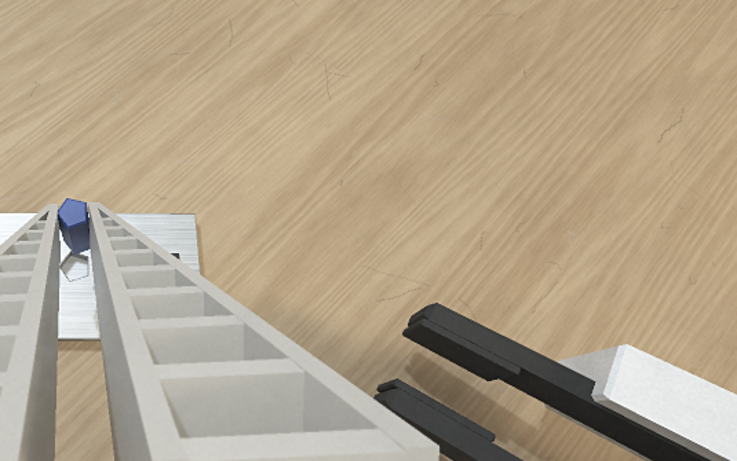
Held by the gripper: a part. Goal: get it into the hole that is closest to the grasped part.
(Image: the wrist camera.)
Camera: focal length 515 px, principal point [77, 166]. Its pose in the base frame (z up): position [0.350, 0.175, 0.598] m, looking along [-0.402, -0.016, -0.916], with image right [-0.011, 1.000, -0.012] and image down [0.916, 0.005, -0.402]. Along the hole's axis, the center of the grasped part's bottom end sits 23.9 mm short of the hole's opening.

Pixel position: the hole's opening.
[75, 266]
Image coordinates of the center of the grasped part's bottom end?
[78, 241]
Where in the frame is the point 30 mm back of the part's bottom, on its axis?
[72, 212]
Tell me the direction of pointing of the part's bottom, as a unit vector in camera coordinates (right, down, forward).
[0.06, 0.40, 0.91]
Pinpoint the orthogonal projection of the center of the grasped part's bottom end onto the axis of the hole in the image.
[73, 249]
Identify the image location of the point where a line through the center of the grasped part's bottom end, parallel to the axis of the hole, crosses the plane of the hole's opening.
[79, 258]
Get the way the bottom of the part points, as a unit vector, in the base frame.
[0.00, 0.05, -1.00]
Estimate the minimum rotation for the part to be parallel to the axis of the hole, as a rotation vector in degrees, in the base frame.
[-3, 0, 0]
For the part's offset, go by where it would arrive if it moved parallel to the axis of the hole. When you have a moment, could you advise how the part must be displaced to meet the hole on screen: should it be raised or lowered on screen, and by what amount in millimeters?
Lowered, 2.8 mm
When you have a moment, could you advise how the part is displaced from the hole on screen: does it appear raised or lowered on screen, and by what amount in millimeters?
Raised, 2.8 mm
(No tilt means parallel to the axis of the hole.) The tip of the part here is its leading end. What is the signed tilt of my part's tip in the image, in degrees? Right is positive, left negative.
2.8°
